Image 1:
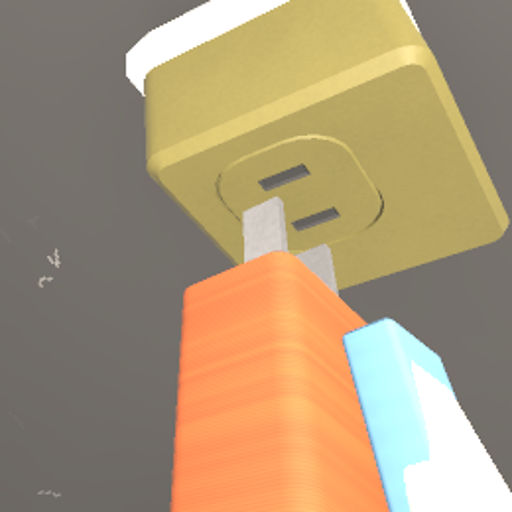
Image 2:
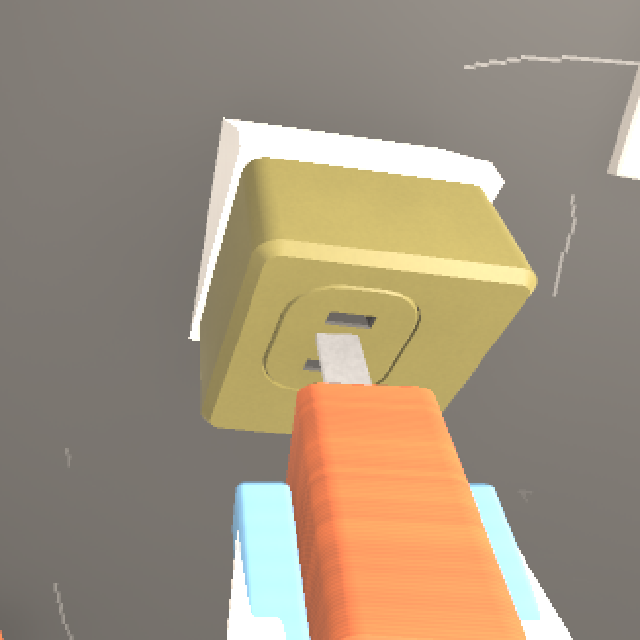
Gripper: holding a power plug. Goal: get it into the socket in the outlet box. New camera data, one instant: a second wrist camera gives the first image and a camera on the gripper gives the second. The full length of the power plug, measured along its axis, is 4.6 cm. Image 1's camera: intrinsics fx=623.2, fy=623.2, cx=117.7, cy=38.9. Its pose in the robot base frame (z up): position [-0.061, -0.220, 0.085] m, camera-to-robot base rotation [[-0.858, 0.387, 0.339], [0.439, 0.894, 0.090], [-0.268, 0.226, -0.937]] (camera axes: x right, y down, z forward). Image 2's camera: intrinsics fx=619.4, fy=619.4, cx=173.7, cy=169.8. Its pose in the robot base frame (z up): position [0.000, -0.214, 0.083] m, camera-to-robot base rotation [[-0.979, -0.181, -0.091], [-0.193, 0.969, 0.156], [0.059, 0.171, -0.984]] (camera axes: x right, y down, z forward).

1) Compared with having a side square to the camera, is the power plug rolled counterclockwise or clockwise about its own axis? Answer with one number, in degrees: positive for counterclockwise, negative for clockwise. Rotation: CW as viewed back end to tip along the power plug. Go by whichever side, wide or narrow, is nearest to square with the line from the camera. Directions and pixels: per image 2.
-15

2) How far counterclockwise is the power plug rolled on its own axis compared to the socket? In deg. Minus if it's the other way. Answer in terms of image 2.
10

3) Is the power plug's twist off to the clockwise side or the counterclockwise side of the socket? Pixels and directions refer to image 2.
counterclockwise

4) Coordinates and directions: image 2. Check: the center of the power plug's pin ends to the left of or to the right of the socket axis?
left

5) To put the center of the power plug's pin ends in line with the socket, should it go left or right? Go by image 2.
right

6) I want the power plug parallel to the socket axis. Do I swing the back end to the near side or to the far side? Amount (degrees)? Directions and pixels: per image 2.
far side, 8°
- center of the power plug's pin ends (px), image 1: (286, 228)
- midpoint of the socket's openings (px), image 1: (300, 199)
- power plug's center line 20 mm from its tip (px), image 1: (299, 350)
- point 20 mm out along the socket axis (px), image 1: (332, 316)
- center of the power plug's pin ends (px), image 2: (331, 364)
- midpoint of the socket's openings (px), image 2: (338, 344)
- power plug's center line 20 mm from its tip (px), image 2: (355, 480)
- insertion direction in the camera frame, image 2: [0.01, -0.61, 0.80]
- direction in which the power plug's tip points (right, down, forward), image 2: [0.06, -0.49, 0.87]
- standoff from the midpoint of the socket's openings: 5.6 mm
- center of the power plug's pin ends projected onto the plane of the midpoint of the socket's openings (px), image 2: (325, 336)
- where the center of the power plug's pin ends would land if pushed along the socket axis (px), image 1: (279, 199)

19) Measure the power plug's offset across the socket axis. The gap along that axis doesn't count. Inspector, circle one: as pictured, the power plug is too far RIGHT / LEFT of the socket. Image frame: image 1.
Left

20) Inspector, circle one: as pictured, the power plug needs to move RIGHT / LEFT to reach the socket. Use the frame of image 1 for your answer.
Right
